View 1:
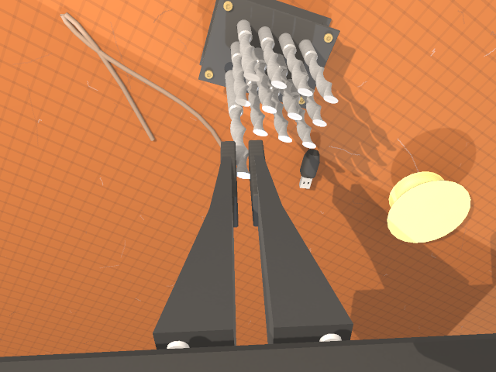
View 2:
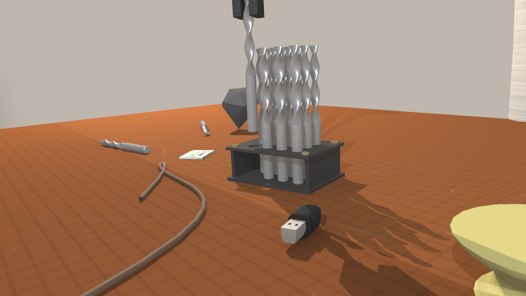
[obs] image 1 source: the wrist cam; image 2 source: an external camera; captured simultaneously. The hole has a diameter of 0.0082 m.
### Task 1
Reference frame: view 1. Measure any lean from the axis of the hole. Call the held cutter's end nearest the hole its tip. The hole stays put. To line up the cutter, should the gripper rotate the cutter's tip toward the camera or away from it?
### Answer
Rotate the tip 2.5° away from the camera.
